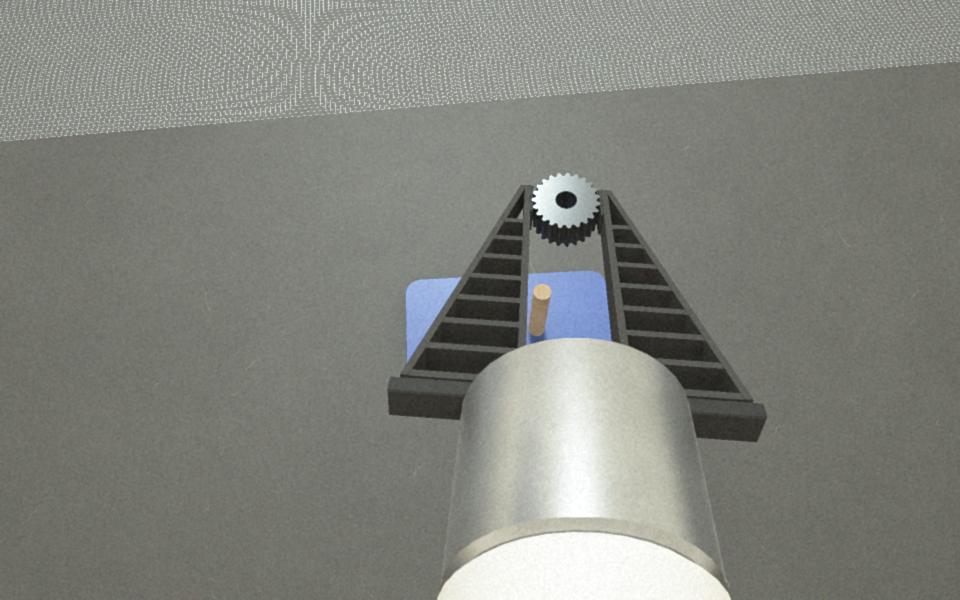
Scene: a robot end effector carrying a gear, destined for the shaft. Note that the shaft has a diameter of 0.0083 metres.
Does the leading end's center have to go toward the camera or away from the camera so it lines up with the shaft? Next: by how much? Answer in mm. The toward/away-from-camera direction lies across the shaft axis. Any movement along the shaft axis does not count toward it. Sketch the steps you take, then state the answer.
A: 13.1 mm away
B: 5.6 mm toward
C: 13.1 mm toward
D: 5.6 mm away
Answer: Leading end at [564, 219], shaft at [542, 291]
Gap along the axis ≈ 40.9 mm
Pushed straight on, it lands at [555, 269]
Its miss has a component of 24.5 px away from the camera
Scale that way ≈ 1.87 px/mm
Offset = 24.5 / 1.87 = 13.1 mm
So: C
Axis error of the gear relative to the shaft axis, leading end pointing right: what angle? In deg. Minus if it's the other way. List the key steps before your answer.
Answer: Leading end at [564, 219]
10 mm back along its center line: [565, 205]
If it were straight, that would be at [566, 205]
The difference has a component of 1.1 px left
At about 2.48 px/mm, that's 1.1 / 2.48 = 0.4 mm
Its rear end leans asin(0.4 / 10) = 2° that way, so its leading end points right
So: 2
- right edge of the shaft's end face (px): [551, 293]
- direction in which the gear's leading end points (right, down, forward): [0.04, 0.49, 0.87]
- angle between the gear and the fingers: 67 degrees
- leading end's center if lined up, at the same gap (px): [550, 243]
